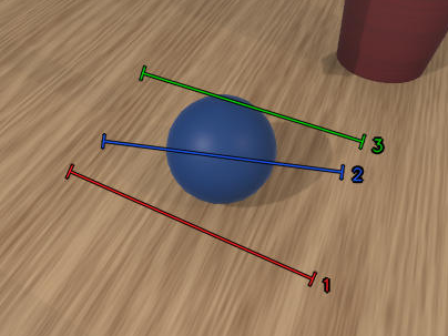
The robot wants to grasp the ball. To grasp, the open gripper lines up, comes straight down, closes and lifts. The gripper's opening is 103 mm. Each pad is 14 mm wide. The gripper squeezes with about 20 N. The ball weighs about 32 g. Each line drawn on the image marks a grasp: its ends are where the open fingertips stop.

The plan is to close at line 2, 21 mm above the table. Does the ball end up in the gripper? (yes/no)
yes
